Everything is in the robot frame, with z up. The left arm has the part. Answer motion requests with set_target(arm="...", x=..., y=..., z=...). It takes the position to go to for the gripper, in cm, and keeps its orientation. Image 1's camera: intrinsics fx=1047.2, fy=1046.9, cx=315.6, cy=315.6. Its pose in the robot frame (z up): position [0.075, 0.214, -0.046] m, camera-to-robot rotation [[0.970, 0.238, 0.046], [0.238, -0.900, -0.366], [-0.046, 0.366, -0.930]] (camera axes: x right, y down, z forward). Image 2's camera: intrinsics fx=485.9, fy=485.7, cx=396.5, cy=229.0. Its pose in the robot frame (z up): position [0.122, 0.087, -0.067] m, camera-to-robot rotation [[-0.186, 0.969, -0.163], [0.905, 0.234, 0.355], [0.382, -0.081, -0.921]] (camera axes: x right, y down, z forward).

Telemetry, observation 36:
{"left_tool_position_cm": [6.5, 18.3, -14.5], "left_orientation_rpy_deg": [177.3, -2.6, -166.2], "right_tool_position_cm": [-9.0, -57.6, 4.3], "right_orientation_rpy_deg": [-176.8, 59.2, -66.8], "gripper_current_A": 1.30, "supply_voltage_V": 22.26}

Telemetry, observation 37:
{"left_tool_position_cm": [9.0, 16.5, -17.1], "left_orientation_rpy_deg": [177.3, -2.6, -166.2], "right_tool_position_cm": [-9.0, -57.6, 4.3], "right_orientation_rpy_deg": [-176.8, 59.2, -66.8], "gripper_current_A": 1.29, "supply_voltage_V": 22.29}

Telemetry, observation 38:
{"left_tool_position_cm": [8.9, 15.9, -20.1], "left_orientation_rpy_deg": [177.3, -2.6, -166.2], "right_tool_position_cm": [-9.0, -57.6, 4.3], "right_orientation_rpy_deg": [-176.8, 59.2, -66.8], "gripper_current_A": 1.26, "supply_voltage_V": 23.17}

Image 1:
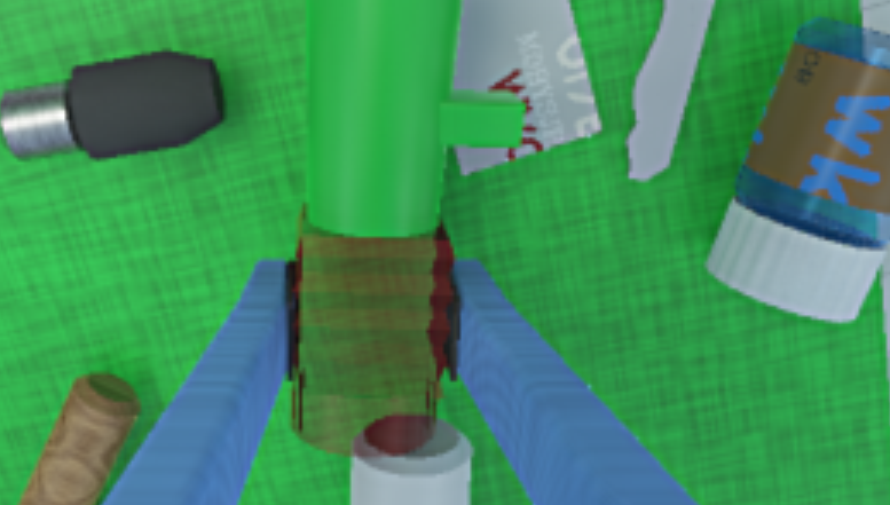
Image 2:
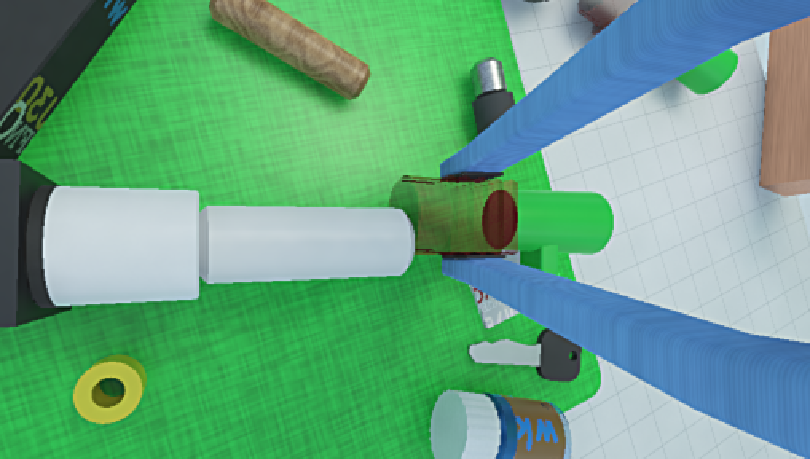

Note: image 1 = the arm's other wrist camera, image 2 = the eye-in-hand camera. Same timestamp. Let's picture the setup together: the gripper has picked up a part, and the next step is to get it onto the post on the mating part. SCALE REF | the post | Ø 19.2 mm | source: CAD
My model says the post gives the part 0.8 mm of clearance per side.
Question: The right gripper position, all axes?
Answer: [-9.0, -57.6, 4.3]

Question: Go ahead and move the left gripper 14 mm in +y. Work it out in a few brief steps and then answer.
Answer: Now at [8.9, 15.9, -20.1]
Move by [0.0, 1.4, 0.0]
x: 8.9 + 0.0 = 8.9
y: 15.9 + 1.4 = 17.3
z: -20.1 + 0.0 = -20.1
=> set_target(arm="left", x=8.9, y=17.3, z=-20.1)

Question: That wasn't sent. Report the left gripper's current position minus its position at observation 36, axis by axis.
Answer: [2.4, -2.4, -5.6]
